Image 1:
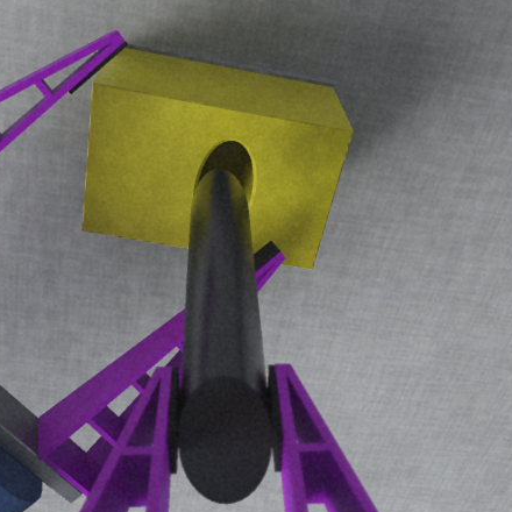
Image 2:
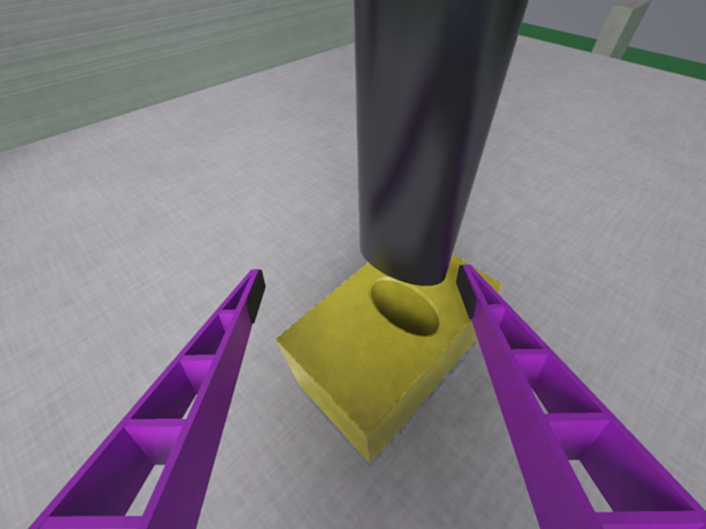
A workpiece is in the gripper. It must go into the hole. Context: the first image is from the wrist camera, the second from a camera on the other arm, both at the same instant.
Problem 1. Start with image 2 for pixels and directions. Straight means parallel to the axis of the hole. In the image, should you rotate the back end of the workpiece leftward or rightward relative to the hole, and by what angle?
Leftward, 1.5°

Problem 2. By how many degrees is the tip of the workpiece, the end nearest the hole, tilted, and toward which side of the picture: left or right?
1.5° to the left

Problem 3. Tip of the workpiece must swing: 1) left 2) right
2

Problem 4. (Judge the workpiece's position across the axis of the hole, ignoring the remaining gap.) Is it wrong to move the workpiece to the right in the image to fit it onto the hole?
No

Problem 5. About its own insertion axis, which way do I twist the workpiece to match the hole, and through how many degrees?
Clockwise, through 11.6 degrees.

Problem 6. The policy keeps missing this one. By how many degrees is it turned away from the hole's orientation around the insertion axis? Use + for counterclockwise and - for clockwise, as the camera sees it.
11.6°
